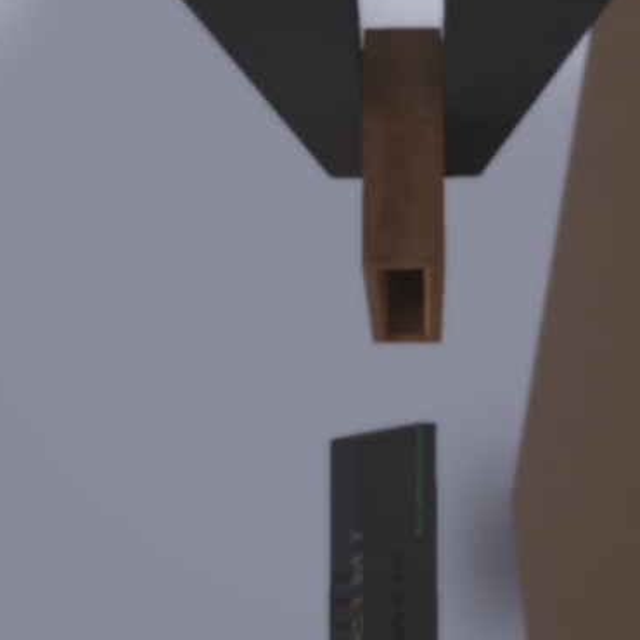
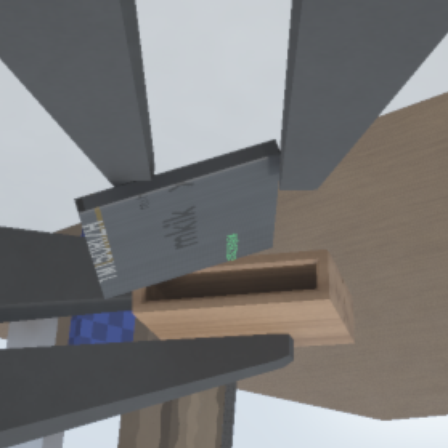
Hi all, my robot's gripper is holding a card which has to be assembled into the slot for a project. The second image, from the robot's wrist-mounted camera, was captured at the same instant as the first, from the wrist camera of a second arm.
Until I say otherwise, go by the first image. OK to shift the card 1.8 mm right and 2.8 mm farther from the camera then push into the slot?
Not yet. Swing the card's tail end 14° closer to the camera, pivoting on its leading end. Turn it 18° clockwise, as seen from its tail end. Then make that move, and push it straight in.
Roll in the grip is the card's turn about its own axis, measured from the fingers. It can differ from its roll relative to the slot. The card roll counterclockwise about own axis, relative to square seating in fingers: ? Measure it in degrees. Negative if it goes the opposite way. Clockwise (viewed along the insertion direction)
18
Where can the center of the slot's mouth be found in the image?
[405, 307]
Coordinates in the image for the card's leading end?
[387, 429]
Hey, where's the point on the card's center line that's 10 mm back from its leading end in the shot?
[388, 539]
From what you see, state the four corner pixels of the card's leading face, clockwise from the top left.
[329, 438], [417, 421], [436, 421], [352, 438]
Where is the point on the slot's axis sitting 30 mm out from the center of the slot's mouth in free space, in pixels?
[407, 627]
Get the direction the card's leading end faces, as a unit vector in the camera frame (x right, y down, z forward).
[-0.01, -0.99, 0.15]
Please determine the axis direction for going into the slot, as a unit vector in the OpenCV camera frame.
[-0.01, -0.92, 0.38]
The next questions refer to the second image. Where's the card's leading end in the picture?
[187, 266]
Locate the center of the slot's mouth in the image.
[228, 281]
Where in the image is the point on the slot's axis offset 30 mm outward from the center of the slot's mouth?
[171, 207]
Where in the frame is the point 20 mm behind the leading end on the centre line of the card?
[181, 214]
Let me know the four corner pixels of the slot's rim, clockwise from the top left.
[145, 275], [315, 262], [316, 287], [144, 300]
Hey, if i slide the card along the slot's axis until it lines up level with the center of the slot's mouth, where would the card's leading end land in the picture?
[210, 294]
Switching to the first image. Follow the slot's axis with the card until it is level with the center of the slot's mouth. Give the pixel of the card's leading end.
[387, 300]
